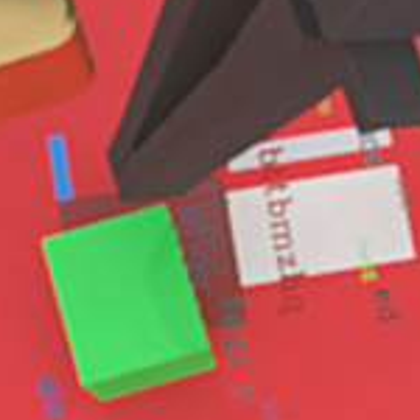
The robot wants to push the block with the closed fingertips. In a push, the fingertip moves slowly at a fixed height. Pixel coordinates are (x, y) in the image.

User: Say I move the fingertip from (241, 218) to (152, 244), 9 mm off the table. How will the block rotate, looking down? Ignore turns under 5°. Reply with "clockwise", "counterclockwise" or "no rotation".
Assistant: counterclockwise
